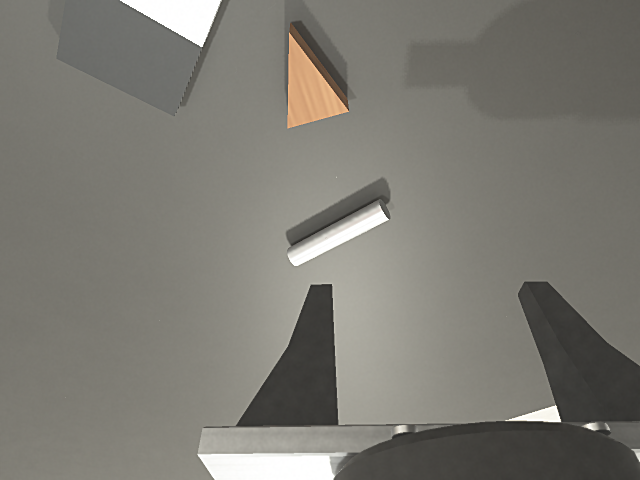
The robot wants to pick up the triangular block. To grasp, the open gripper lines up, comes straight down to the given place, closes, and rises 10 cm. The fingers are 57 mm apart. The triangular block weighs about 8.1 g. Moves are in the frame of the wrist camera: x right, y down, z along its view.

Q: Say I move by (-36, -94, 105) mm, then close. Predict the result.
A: It's held firmly, and lifts cleanly.

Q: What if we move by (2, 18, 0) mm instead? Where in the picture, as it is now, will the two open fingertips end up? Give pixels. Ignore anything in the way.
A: (337, 349) and (526, 347)

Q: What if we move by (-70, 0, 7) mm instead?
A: (111, 287) and (290, 285)

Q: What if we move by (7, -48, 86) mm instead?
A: (340, 175) and (451, 173)

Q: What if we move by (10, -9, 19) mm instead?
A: (358, 257) and (522, 255)
